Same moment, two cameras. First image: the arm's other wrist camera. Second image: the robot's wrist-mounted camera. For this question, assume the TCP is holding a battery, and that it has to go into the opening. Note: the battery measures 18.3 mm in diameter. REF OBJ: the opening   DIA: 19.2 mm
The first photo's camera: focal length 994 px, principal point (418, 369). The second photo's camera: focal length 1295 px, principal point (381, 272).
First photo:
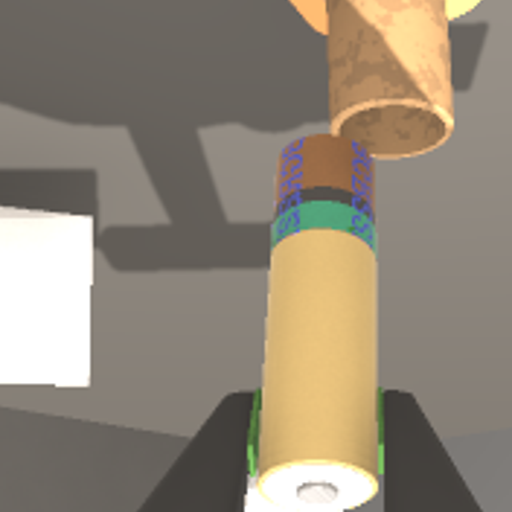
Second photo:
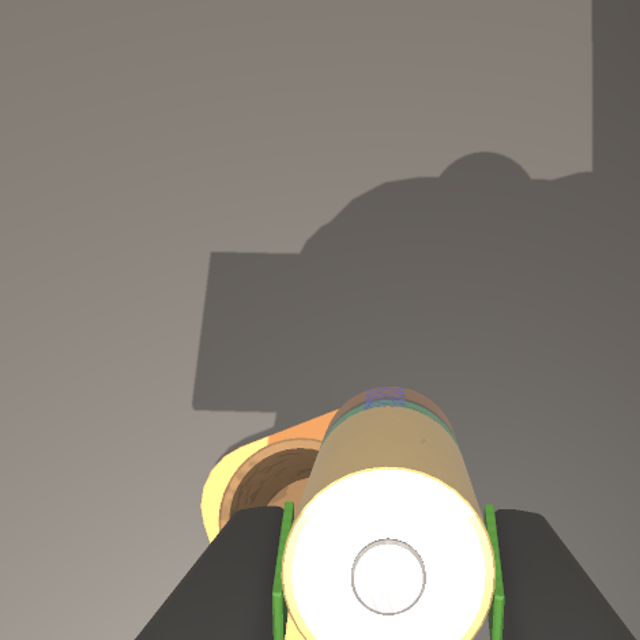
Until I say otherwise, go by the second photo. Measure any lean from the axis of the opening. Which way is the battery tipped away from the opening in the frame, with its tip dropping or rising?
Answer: rising
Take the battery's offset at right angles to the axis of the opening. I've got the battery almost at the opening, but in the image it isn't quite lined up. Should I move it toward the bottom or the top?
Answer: bottom
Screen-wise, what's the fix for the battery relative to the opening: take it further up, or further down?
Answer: Take it further down on the screen.
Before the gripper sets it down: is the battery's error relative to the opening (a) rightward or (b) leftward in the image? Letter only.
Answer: a
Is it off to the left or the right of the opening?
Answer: right
